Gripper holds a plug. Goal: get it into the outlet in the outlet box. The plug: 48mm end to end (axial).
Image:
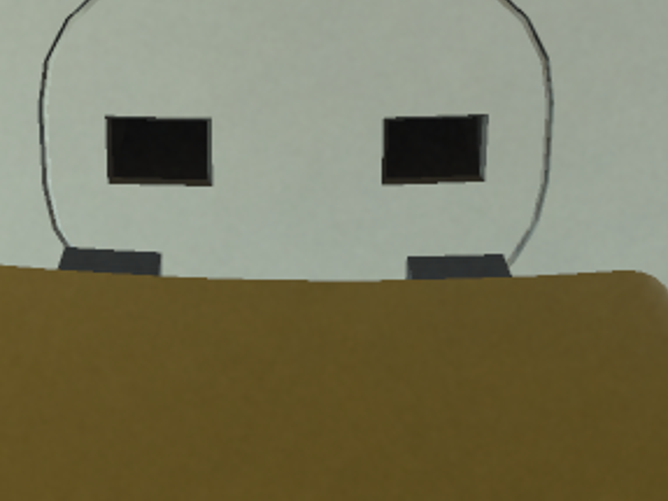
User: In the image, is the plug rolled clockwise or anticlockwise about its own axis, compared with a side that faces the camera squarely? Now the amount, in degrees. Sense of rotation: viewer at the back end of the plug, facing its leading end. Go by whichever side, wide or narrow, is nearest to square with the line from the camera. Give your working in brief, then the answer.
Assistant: Across its leading end, its midline runs from (66,269) to (499,276)
Square to the camera, that would run from (67,278) to (500,267)
So it's rolled about 3° clockwise
Answer: 3° clockwise

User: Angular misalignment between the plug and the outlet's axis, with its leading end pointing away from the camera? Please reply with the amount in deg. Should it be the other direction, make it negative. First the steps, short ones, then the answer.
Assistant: If it were straight, the plug would be seen about 31° from end-on
It's seen about 28° from end-on
Its back end leans 31 - 28 = 3° nearer to the camera, so its leading end points further from the camera
Answer: +3

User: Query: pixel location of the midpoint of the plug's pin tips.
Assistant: (283,279)

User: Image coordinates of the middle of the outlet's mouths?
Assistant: (297,152)

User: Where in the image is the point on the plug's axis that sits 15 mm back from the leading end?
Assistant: (287,401)

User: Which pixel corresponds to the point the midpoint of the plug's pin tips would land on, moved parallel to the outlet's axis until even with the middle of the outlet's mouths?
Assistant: (279,153)

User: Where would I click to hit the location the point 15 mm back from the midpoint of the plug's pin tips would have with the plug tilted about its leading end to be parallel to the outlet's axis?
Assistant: (289,411)
